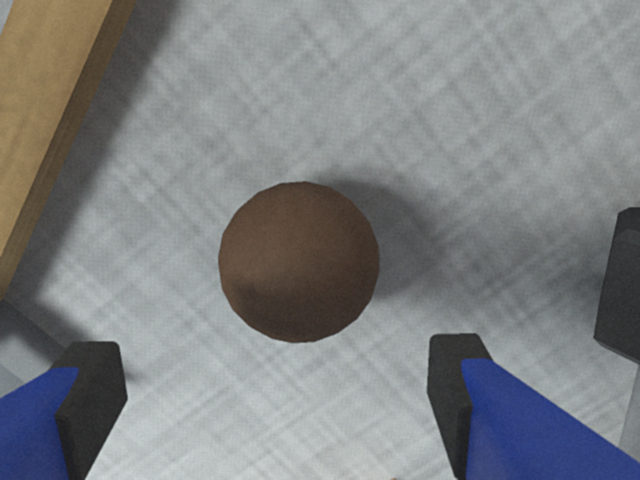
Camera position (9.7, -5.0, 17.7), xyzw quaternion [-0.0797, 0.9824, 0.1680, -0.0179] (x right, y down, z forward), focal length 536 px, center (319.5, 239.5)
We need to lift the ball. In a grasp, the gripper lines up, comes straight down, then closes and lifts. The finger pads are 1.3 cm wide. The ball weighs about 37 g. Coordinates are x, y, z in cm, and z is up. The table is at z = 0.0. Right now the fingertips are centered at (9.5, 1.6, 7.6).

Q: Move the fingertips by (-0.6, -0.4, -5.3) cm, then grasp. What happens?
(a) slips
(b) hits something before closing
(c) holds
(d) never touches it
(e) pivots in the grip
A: c

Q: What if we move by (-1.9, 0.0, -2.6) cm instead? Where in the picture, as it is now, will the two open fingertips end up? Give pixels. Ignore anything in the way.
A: (228, 325) and (476, 320)

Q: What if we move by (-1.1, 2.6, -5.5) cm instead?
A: (209, 350) and (408, 346)

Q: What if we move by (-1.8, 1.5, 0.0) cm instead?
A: (200, 436) and (488, 429)

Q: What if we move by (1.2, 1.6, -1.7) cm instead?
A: (98, 380) and (355, 375)

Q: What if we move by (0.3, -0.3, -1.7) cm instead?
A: (137, 321) and (406, 315)

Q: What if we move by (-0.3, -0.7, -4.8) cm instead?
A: (189, 261) and (410, 256)
